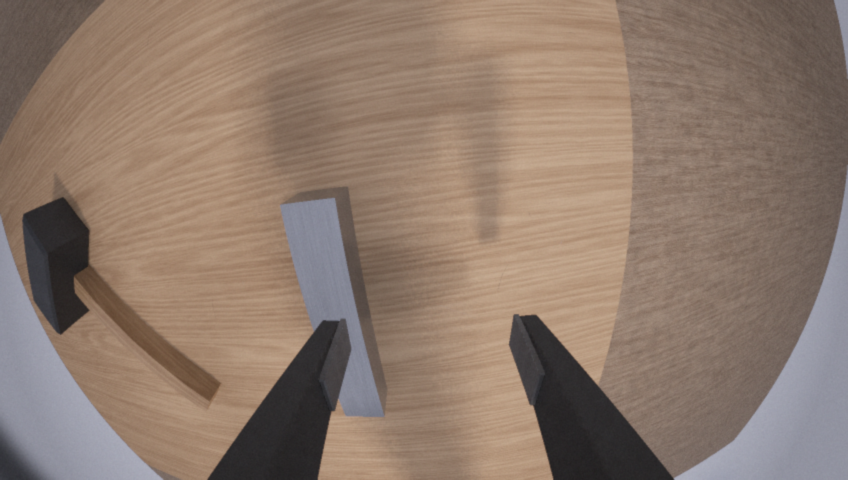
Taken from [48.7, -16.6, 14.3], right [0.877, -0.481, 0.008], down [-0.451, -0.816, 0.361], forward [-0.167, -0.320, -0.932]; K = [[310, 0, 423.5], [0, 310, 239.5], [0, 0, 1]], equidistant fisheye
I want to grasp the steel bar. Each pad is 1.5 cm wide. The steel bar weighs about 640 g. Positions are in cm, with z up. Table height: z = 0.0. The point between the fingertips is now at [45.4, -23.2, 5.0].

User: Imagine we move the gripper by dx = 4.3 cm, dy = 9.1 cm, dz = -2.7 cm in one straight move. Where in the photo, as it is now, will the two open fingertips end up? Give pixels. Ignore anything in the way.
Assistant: [332, 63] and [495, 58]

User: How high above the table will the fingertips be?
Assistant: 2.3 cm

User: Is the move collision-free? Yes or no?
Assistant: Yes
